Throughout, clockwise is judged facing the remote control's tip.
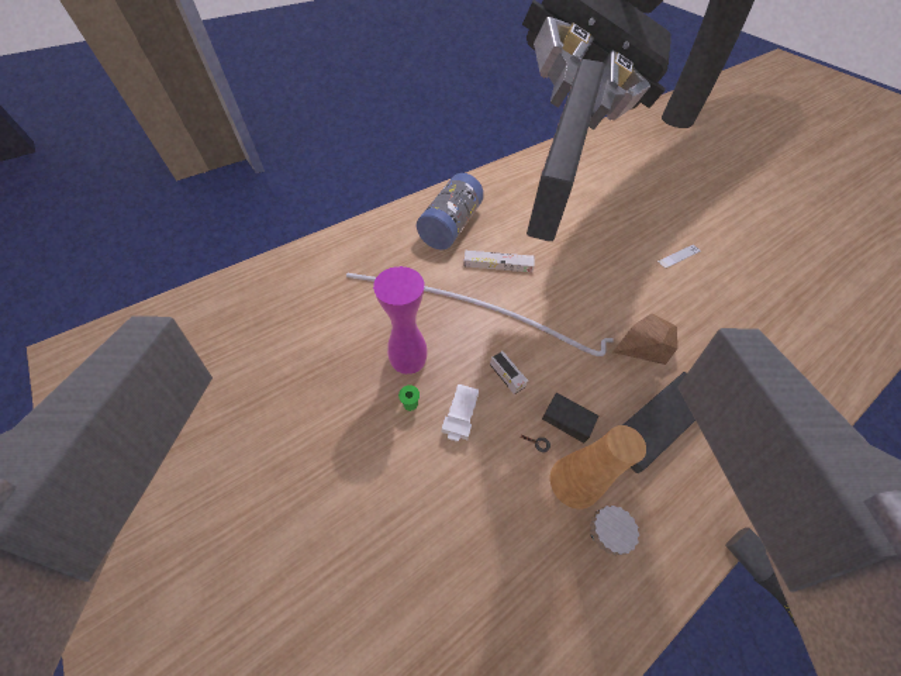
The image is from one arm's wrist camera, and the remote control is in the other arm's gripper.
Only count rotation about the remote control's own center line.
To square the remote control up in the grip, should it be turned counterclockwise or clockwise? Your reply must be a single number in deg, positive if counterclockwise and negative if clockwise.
-20

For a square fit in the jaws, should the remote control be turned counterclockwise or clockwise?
clockwise
